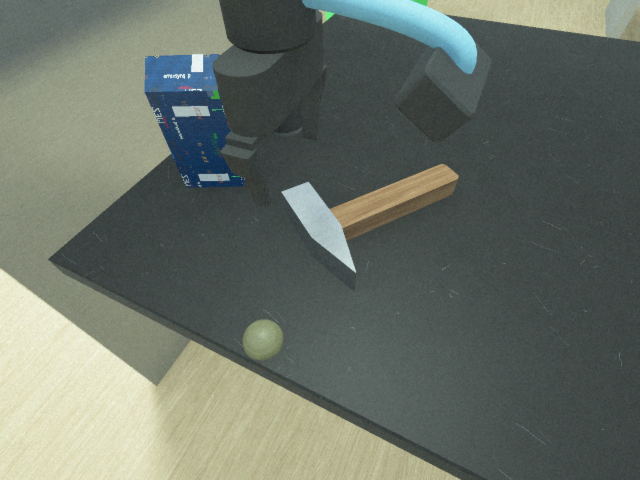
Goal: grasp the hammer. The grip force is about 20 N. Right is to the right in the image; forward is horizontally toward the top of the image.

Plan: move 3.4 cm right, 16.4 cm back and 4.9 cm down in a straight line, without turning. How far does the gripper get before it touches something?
All the way
